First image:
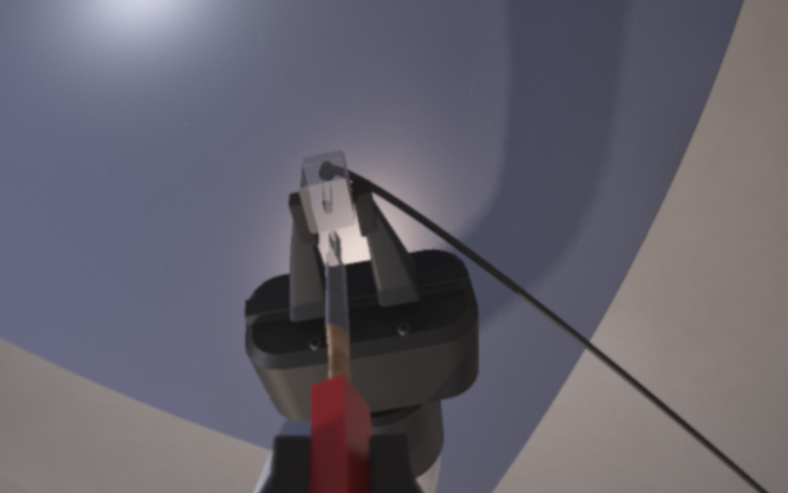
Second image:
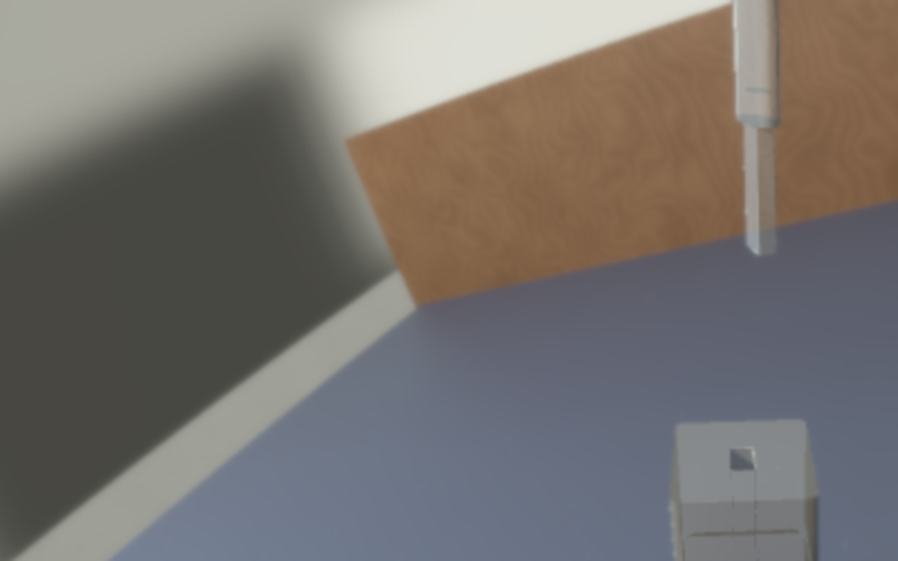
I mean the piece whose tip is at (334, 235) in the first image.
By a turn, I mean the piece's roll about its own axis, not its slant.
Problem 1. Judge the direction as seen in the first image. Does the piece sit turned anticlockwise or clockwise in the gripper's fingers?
anticlockwise
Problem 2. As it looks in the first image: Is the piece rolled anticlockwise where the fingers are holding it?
yes
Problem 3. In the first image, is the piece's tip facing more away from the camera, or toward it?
away
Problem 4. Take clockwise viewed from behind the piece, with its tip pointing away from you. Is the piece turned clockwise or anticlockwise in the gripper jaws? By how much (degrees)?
anticlockwise, 27°
